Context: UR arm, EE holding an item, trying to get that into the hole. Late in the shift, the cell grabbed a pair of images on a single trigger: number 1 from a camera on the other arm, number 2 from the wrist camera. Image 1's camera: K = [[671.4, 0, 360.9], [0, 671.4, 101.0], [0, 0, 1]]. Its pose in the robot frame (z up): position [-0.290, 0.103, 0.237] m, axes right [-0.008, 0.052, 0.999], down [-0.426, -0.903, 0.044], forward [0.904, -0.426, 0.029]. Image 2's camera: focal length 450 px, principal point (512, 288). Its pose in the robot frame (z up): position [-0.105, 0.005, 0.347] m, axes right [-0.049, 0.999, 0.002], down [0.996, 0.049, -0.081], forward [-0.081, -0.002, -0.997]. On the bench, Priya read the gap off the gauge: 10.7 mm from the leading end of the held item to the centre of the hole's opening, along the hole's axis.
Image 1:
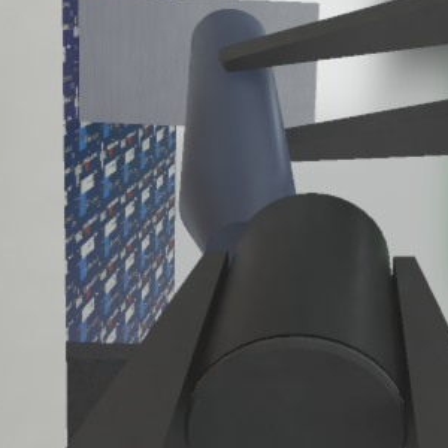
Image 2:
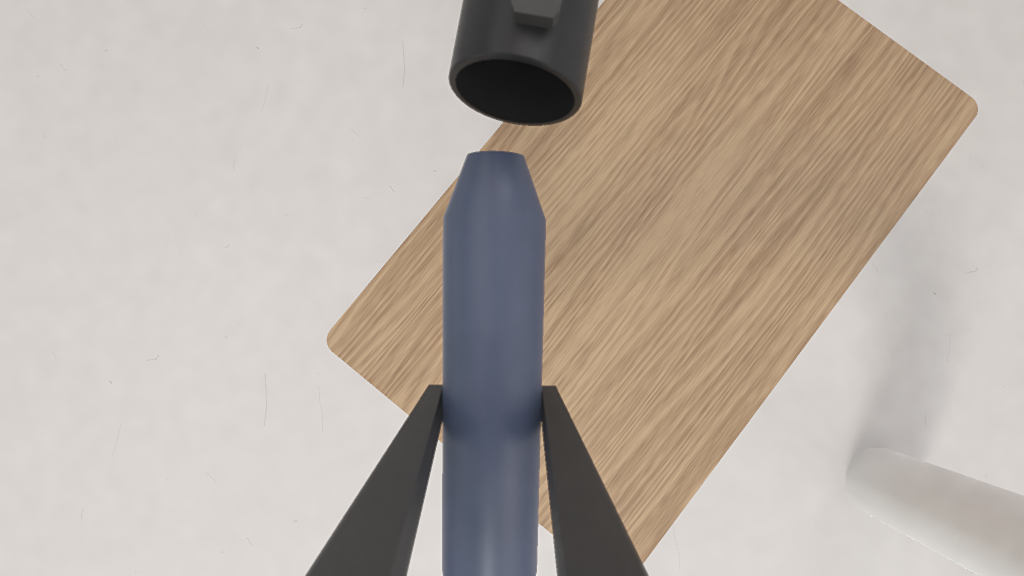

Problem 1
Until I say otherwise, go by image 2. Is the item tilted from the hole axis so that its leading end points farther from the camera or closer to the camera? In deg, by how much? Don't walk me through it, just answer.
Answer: closer, 10°
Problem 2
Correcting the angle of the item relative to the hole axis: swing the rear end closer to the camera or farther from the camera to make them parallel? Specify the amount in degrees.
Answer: closer, 10°
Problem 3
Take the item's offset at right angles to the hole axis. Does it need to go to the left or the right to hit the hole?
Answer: right
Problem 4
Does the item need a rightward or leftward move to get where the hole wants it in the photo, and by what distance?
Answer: Rightward, 2.3 mm
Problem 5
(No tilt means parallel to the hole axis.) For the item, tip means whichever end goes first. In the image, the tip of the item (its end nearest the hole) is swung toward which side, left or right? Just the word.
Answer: left
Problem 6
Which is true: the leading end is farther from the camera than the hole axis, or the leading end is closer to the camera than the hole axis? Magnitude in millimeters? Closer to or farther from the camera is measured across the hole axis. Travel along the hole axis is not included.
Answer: farther, 18.2 mm
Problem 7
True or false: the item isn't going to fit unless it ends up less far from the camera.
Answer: True
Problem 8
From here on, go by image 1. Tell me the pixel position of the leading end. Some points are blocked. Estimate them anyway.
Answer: (241, 250)
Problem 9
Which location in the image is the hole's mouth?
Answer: (312, 261)
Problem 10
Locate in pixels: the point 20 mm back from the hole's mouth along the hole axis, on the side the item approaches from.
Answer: (316, 220)
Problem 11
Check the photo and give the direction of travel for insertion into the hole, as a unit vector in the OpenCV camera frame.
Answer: [0.02, 0.31, -0.95]
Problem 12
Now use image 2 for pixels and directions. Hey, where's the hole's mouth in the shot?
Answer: (514, 95)
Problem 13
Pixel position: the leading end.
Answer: (495, 156)
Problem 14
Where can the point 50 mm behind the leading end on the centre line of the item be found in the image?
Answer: (493, 318)
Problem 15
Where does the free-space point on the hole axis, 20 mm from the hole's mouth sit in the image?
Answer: (502, 168)
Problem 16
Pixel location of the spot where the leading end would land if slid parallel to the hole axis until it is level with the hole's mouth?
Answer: (501, 122)
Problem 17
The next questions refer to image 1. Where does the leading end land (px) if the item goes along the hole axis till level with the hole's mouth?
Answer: (234, 274)
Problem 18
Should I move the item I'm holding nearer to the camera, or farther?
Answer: I should move it nearer.
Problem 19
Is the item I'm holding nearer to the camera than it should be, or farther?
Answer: It's farther than it should be.
